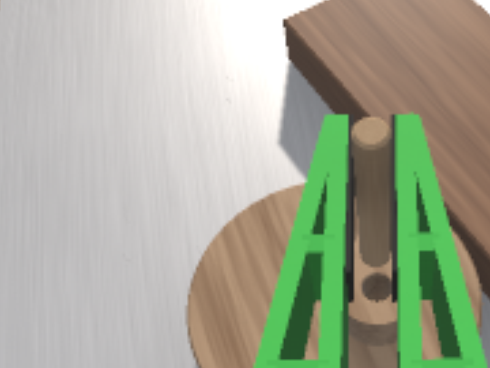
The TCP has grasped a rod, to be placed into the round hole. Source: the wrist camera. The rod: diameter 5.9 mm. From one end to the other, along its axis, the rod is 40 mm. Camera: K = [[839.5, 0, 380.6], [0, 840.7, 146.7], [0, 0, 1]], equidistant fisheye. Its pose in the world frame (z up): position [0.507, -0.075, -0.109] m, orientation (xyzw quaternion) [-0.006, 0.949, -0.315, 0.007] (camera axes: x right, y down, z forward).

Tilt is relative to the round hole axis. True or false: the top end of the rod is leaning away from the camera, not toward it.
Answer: False
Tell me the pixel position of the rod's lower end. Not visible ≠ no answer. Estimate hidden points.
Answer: (375, 254)
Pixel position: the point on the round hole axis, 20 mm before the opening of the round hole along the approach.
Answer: (375, 235)
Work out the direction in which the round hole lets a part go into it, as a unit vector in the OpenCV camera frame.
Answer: [0.01, 0.60, 0.80]
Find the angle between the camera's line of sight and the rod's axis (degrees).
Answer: 27°
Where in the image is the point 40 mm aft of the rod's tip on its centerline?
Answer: (371, 132)
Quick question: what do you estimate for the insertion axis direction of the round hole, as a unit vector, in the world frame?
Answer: [0.00, 0.00, -1.00]
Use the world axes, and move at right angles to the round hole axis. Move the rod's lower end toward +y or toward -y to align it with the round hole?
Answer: +y
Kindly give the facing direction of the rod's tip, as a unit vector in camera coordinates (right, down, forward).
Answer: [0.01, 0.56, 0.83]
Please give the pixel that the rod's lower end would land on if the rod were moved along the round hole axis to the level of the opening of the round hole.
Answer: (376, 276)
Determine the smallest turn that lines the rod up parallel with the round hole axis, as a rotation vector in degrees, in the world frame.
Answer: [3, 0, 0]
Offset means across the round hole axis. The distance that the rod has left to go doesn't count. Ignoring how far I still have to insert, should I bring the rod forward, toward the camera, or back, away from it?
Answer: I should bring it forward.
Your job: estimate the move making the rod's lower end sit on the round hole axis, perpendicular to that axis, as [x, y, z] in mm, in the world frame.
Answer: [-0.2, 2.4, 0.0]
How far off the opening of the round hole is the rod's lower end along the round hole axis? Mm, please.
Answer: 8.9 mm
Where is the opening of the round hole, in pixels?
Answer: (377, 287)
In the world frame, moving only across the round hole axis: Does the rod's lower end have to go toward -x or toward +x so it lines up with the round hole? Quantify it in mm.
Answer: -x, 0.2 mm
